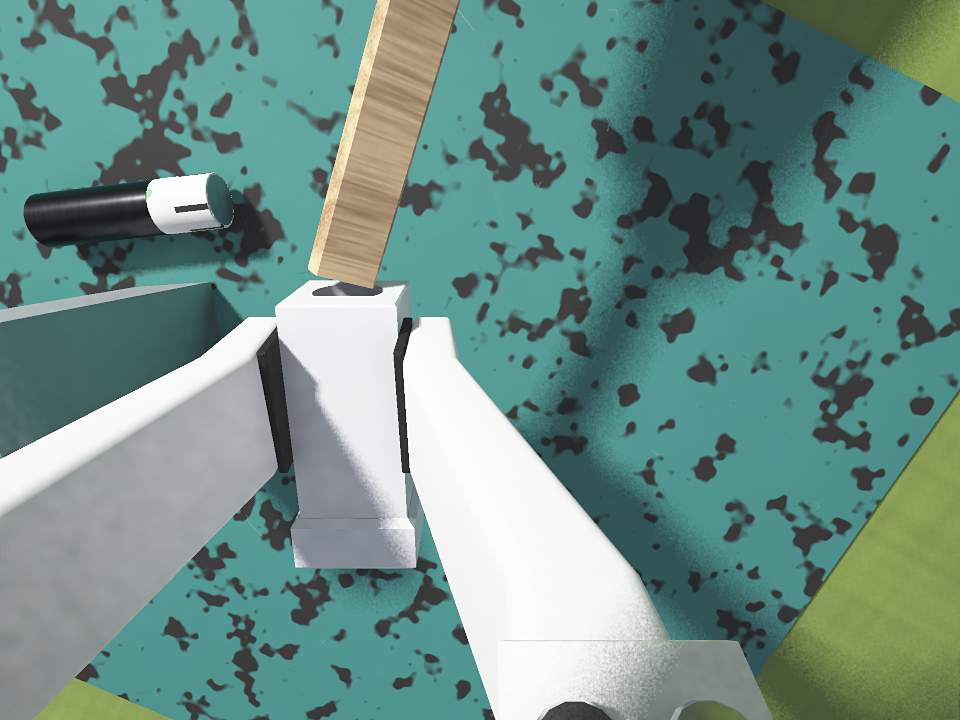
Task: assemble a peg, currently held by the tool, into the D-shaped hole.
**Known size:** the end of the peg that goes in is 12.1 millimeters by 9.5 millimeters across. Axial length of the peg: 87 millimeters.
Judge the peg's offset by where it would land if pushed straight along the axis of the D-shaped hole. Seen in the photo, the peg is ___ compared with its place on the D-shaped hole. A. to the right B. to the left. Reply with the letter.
B

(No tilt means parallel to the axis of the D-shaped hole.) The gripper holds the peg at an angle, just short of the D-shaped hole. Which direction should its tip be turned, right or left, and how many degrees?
Right, 19 degrees

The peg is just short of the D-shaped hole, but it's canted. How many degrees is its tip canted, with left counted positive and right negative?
+19°

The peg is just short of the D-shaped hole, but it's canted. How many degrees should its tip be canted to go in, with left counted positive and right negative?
-19°

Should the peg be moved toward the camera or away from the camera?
toward the camera
